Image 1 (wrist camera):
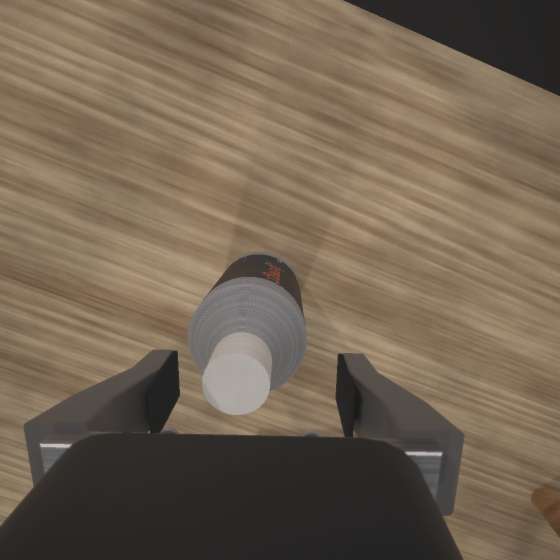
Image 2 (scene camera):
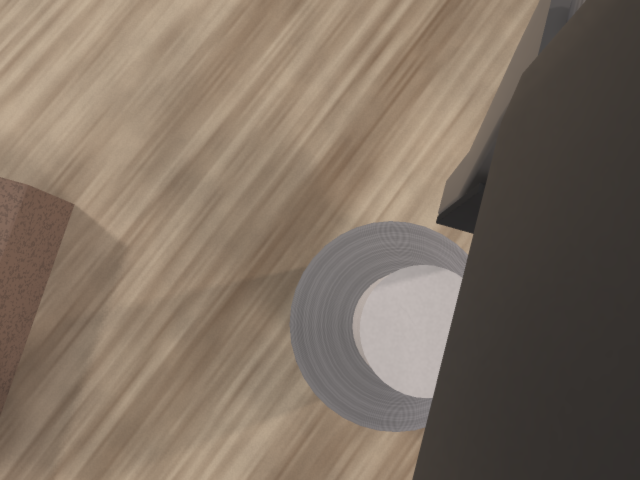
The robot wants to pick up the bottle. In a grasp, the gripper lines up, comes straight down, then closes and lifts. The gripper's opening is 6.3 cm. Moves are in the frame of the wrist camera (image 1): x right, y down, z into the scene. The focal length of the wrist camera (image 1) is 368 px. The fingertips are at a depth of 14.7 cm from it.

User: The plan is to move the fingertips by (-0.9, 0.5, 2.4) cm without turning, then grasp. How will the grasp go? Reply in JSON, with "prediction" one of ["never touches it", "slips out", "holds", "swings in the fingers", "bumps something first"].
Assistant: {"prediction": "holds"}
